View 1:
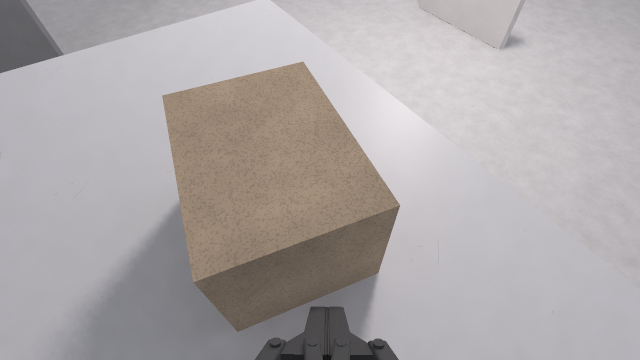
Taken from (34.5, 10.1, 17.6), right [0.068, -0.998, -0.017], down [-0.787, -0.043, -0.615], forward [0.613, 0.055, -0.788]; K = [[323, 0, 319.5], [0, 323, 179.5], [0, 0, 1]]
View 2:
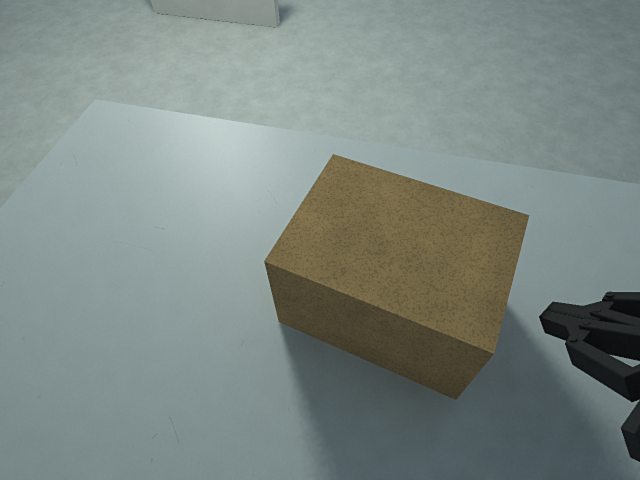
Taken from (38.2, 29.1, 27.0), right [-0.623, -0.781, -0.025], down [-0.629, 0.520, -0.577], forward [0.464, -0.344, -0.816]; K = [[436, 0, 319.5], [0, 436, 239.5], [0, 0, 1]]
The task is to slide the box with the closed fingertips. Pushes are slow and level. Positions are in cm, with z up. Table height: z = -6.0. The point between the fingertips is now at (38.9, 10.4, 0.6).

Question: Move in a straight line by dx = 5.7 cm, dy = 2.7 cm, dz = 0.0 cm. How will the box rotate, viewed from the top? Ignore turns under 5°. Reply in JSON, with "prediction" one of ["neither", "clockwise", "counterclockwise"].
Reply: {"prediction": "neither"}

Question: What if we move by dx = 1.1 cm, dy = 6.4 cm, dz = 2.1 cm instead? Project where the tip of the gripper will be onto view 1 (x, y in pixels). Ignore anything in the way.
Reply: (196, 274)

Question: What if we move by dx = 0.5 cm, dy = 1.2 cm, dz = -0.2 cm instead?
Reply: (305, 307)

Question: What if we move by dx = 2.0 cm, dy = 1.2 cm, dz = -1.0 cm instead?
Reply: (307, 286)

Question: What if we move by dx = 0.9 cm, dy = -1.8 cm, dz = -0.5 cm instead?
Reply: (361, 306)
